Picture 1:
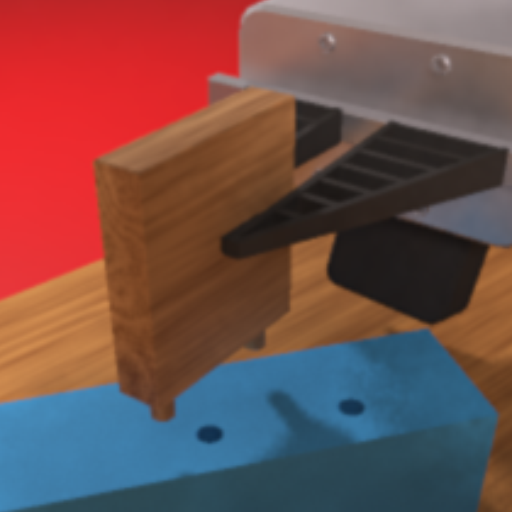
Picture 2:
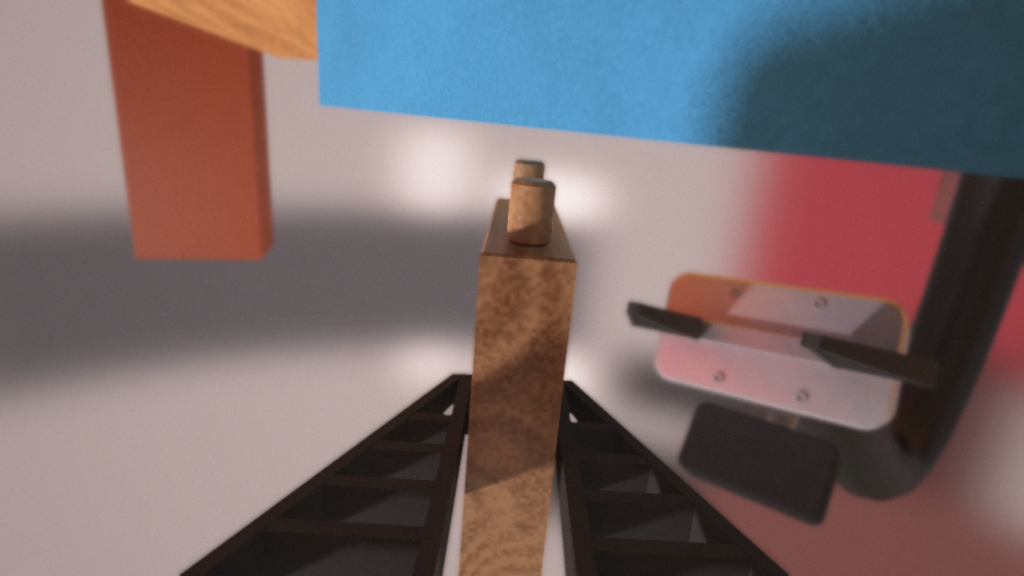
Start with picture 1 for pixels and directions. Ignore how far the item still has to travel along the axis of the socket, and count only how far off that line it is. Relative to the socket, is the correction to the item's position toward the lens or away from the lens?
Toward the lens
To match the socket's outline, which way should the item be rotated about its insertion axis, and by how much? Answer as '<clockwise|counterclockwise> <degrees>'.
clockwise 37
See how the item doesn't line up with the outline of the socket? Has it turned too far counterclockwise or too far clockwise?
counterclockwise
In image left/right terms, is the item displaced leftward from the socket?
Yes
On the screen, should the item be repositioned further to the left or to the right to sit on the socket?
It should be repositioned further to the right.
